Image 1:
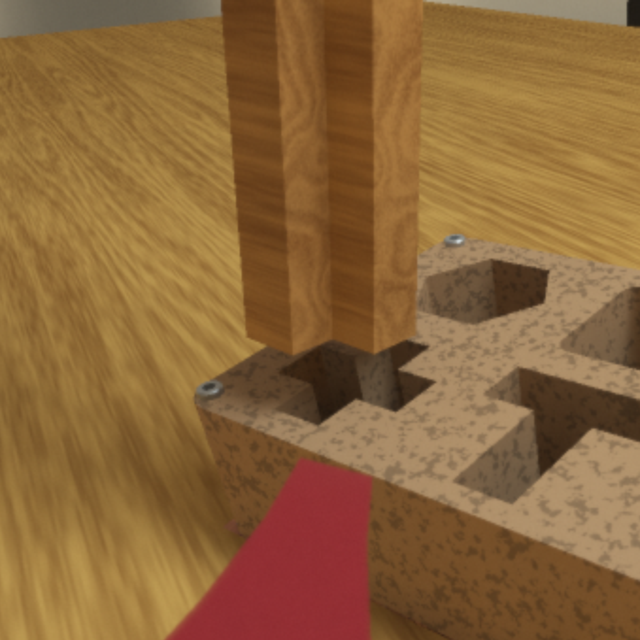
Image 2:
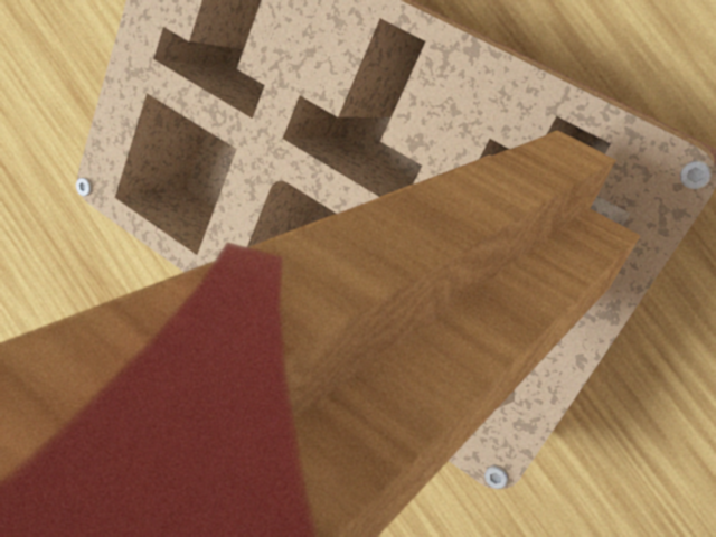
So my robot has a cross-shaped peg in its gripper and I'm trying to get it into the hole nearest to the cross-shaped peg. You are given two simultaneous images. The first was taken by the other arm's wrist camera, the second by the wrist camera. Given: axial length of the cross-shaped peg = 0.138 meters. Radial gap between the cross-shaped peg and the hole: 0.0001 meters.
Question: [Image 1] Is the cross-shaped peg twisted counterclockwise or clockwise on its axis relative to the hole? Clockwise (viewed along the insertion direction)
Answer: counterclockwise
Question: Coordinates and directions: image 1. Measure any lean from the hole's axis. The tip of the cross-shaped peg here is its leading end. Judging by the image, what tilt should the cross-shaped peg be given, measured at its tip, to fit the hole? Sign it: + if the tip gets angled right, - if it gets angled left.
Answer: 11°
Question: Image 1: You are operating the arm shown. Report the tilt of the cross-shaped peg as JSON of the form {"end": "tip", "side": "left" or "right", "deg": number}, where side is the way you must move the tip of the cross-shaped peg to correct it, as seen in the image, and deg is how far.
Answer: {"end": "tip", "side": "right", "deg": 11}
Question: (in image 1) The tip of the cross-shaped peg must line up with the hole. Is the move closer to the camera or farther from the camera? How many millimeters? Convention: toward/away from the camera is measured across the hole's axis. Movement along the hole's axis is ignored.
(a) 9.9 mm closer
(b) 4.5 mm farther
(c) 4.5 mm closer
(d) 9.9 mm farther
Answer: c
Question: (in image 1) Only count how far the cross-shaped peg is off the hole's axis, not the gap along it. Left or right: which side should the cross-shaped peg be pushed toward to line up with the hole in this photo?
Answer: right
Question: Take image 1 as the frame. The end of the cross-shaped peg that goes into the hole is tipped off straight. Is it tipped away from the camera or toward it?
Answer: toward
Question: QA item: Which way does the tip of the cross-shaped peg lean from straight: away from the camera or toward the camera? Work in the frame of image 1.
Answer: The tip leans 3° toward the camera.
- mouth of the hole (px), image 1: (355, 376)
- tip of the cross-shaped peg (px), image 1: (331, 321)
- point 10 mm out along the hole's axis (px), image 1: (346, 340)
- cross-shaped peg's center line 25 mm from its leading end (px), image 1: (328, 216)
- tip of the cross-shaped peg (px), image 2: (548, 220)
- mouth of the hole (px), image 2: (542, 200)
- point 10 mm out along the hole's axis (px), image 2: (534, 204)
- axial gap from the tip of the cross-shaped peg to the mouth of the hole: 13.3 mm
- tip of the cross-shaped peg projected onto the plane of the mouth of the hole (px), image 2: (558, 213)
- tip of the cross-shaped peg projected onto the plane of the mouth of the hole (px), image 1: (342, 370)
